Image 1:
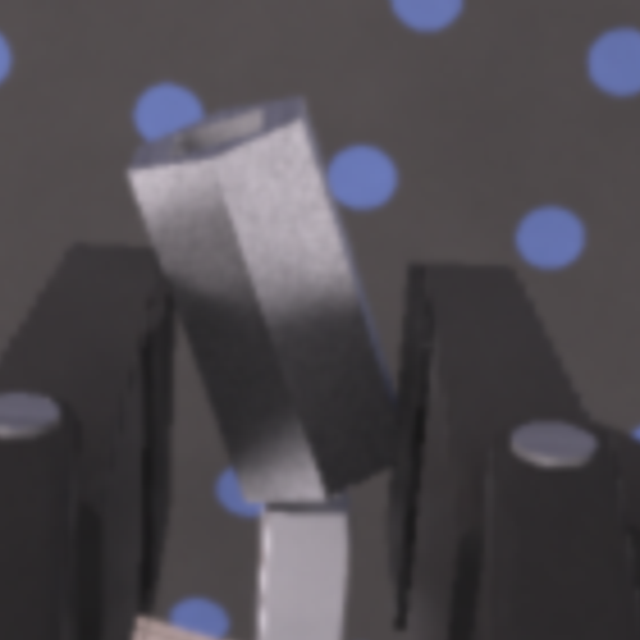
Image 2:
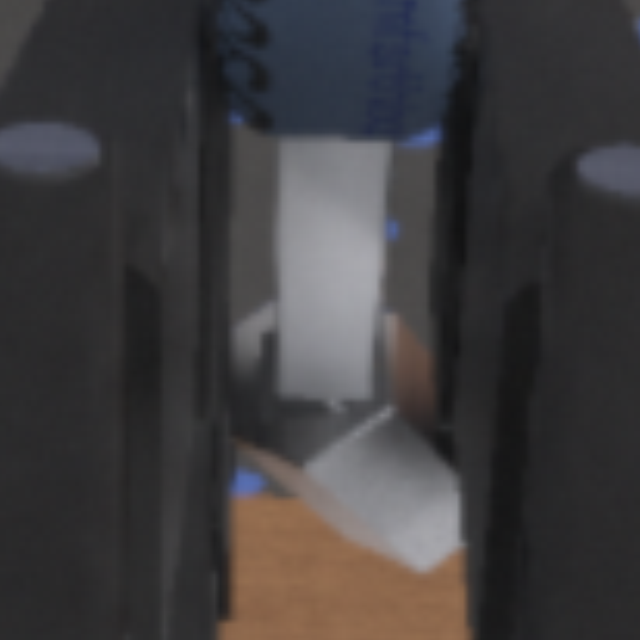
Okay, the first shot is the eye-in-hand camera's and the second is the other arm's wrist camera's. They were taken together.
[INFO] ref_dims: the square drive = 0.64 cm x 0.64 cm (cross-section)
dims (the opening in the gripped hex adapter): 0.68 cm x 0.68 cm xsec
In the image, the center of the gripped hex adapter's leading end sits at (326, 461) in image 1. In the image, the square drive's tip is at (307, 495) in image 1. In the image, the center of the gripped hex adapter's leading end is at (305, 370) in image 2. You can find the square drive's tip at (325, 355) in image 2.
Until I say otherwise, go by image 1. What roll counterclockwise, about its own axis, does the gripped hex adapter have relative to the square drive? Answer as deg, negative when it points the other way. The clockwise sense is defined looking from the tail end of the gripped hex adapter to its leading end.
-2.1
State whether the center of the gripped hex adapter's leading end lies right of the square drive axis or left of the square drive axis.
Right
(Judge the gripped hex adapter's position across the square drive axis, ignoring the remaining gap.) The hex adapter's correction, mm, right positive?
-1.3 mm
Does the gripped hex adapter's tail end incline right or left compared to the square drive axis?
Left
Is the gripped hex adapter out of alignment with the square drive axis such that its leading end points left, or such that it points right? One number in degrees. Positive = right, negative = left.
+20.3
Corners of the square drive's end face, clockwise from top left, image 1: (265, 477), (346, 480), (351, 515), (265, 512)
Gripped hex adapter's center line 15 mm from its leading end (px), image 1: (266, 282)
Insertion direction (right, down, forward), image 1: [-0.05, 0.96, 0.28]
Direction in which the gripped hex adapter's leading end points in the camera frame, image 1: [0.30, 0.91, 0.27]
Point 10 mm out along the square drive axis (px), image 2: (323, 405)
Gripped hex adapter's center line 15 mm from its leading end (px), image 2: (374, 438)
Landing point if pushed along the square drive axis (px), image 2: (305, 355)
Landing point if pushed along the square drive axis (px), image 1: (324, 496)
